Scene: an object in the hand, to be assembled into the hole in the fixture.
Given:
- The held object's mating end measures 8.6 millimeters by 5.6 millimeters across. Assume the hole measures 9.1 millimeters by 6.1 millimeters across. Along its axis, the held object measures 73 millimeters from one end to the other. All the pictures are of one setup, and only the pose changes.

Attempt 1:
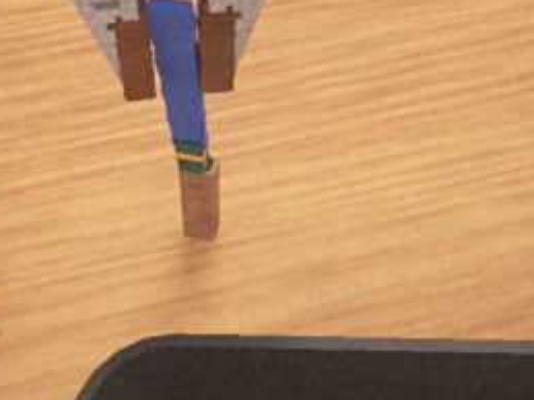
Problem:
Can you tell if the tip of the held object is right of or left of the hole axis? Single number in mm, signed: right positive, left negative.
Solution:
-1.3

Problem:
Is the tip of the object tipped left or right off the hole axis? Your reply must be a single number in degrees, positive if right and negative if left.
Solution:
2.8

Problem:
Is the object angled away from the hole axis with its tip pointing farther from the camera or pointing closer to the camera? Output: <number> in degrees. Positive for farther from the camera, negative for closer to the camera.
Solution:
11.9
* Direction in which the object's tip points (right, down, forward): [0.11, 0.55, 0.83]

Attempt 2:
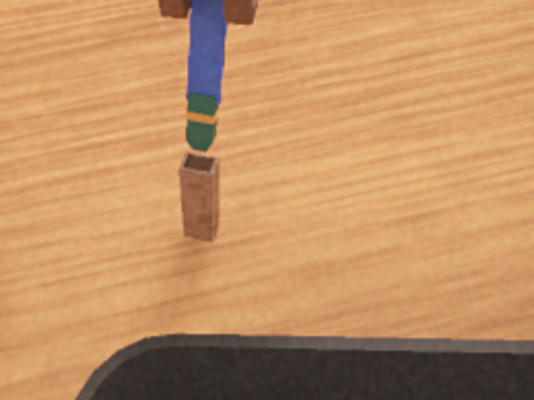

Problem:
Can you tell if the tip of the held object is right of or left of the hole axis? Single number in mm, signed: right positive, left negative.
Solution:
0.6

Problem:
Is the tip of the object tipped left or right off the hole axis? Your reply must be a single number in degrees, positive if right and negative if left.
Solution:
-5.2

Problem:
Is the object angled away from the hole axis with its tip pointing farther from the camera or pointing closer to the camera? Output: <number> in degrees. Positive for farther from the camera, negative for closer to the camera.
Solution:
-14.7
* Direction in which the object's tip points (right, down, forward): [-0.03, 0.87, 0.50]

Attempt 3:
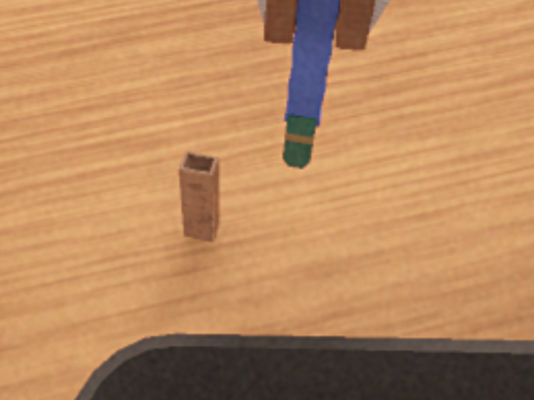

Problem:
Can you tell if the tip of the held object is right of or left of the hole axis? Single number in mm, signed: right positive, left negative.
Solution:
31.0

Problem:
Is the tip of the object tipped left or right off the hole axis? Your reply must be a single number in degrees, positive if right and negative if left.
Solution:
-1.1

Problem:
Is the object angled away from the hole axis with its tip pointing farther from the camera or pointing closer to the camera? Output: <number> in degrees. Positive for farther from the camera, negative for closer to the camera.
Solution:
-7.7
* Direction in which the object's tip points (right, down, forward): [0.02, 0.80, 0.60]

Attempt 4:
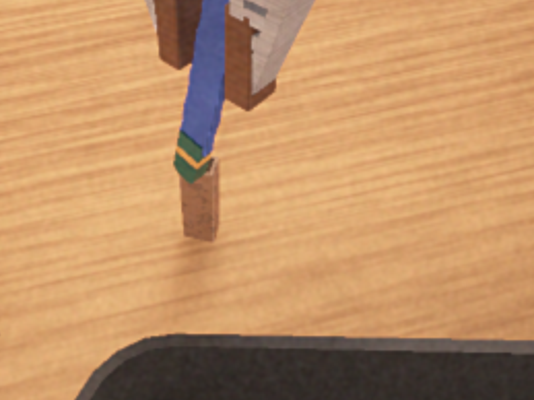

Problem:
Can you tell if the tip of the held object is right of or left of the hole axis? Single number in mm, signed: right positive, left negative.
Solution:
-3.7

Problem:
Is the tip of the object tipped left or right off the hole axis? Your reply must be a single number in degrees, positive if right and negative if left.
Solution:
-9.4

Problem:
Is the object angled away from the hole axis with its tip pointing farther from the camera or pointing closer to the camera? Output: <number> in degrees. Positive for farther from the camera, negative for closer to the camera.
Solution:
5.9
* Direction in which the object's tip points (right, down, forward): [-0.11, 0.64, 0.76]

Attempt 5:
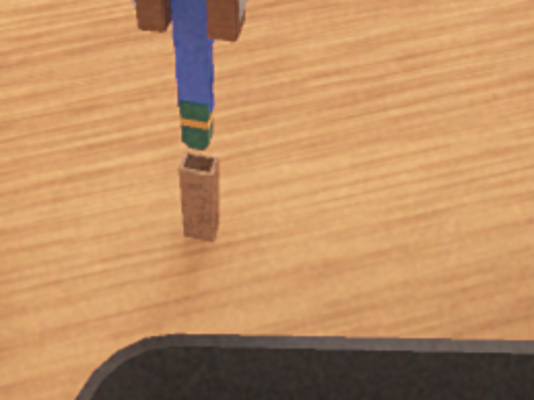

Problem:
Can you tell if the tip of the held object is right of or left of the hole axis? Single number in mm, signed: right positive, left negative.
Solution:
0.0

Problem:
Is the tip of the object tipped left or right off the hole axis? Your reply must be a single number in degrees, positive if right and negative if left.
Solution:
0.0

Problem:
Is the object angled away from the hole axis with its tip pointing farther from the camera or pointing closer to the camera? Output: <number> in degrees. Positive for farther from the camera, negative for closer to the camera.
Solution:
0.0
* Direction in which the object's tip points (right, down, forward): [0.06, 0.71, 0.70]
